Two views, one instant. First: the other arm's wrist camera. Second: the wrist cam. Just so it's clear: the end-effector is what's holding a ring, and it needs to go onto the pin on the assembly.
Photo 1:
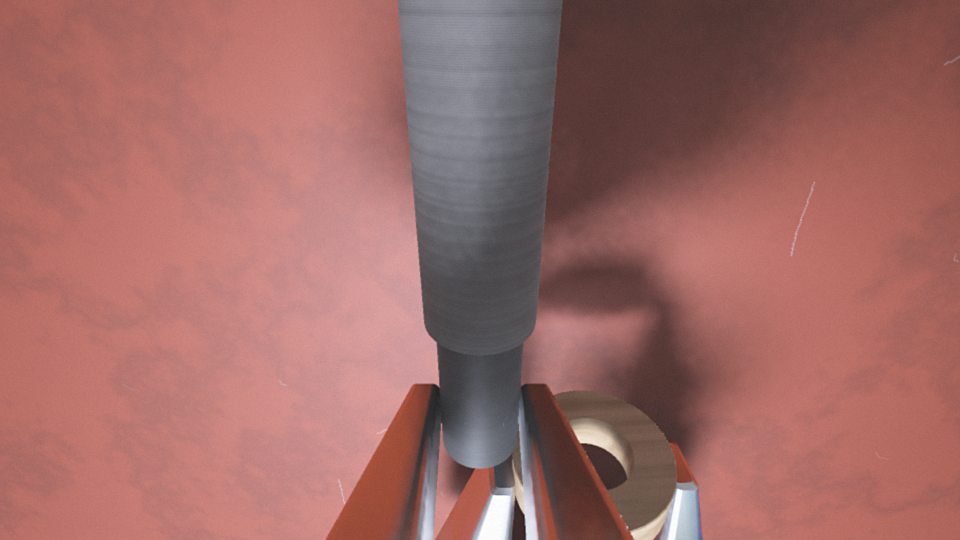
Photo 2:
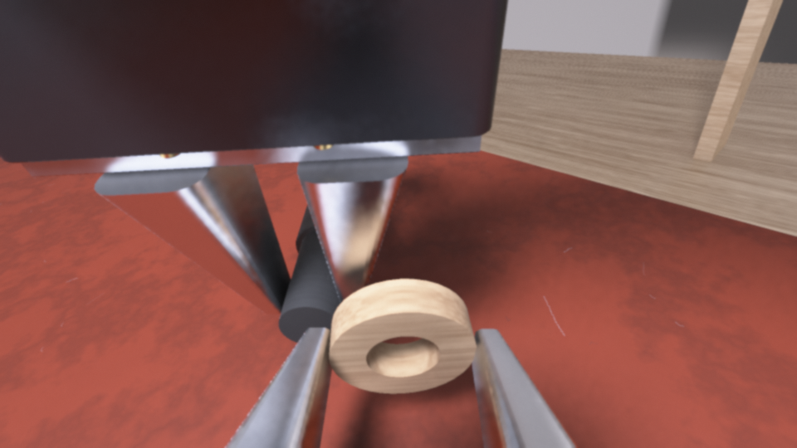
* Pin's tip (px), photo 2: (309, 327)
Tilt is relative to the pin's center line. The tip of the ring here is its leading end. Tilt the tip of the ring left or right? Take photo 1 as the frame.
Right
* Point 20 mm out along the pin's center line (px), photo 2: (297, 383)
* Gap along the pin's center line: 3 mm
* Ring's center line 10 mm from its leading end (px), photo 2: (403, 352)
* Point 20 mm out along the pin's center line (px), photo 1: (479, 479)
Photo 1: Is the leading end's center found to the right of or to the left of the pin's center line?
Right
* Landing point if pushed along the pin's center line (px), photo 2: (400, 317)
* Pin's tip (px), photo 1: (479, 435)
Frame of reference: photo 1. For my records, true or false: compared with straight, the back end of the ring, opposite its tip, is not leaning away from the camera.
False
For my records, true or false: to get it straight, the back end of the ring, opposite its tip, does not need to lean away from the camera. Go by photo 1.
True
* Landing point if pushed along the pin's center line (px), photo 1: (593, 444)
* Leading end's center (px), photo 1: (591, 451)
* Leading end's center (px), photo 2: (400, 324)
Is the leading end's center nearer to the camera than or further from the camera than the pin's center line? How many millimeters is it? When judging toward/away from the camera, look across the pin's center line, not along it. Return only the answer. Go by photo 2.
Nearer, 9 mm
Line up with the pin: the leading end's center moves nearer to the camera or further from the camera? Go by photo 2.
Further
